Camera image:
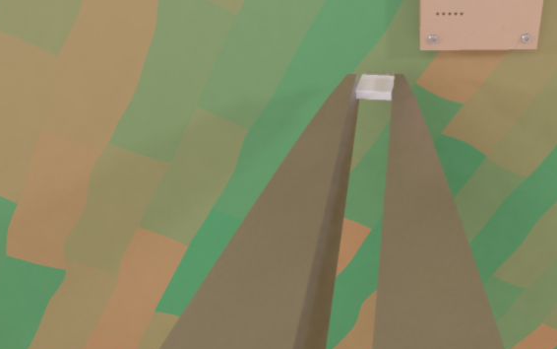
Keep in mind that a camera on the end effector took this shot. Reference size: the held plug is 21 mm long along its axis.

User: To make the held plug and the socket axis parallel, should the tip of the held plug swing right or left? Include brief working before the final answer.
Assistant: Tip at (382, 72)
20 mm back along its center line: (374, 94)
If it were straight, that would be at (380, 96)
The difference has a component of 6.5 px left
At about 2.65 px/mm, that's 6.5 / 2.65 = 2.5 mm
Its tail end leans asin(2.5 / 20) = 7° that way, so its tip points right
Answer: left

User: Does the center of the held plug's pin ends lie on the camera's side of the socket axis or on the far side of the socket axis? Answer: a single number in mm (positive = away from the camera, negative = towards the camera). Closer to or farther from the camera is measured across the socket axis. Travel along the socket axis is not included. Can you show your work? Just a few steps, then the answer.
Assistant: Tip at (382, 72), socket at (449, 14)
Gap along the axis ≈ 10.6 mm
Pushed straight in, it lands at (382, 60)
Its miss has a component of 39.8 px away from the camera
Scale that way ≈ 2.15 px/mm
Offset = 39.8 / 2.15 = 18.5 mm
Answer: 18.5

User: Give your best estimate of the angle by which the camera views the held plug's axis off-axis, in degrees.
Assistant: 26 degrees
